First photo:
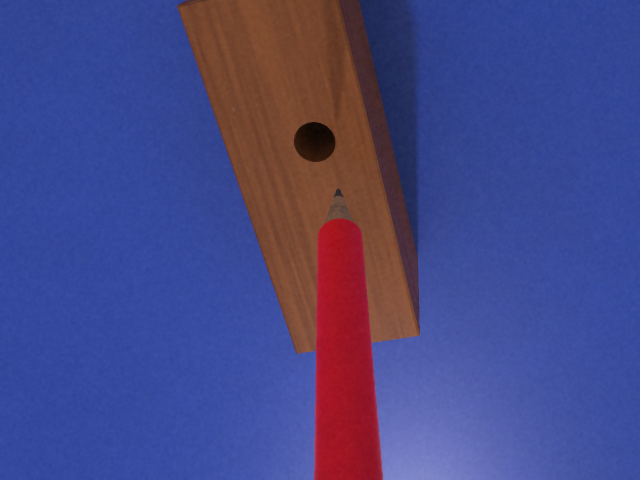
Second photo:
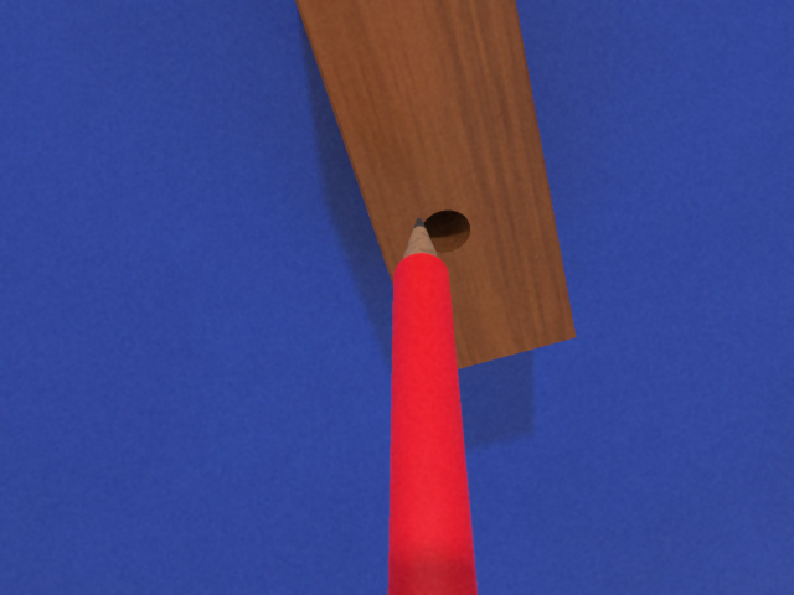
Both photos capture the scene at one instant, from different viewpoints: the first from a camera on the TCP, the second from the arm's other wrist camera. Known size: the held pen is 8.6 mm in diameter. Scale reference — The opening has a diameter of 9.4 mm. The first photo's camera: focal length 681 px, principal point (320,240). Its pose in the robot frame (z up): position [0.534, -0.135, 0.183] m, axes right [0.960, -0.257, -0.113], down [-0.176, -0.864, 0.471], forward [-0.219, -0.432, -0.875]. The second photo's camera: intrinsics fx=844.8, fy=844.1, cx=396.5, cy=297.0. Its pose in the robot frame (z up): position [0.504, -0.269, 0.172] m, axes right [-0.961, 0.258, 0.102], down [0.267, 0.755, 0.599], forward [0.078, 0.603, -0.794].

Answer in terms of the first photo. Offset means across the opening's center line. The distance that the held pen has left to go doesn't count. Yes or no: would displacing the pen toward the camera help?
Yes
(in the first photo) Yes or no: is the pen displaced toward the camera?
No
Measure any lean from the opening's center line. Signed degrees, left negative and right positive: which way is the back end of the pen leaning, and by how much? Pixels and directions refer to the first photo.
+7°
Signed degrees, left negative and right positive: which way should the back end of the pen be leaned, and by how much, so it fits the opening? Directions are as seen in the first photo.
-7°
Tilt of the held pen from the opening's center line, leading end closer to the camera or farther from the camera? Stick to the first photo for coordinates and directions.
Closer
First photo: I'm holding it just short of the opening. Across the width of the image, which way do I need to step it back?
To the left.
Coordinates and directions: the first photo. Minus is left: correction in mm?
-8 mm
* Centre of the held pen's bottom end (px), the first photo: (338,190)
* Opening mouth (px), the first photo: (314,142)
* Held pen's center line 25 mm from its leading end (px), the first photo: (340,254)
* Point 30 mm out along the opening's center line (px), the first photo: (295,198)
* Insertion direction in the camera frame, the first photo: [0.11, -0.47, 0.87]
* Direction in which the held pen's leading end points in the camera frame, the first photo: [0.01, -0.54, 0.84]
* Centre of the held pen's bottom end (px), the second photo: (419,219)
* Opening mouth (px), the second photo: (445,231)
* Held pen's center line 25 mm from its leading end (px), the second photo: (421,298)
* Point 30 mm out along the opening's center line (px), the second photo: (473,333)
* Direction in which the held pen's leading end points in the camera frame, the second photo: [0.01, -0.54, 0.84]
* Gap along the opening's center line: 8 mm
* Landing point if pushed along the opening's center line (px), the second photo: (413,196)
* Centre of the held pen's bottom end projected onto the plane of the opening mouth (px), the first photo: (341,176)
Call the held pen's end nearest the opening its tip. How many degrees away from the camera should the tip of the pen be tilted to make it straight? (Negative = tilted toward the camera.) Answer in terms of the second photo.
-6°
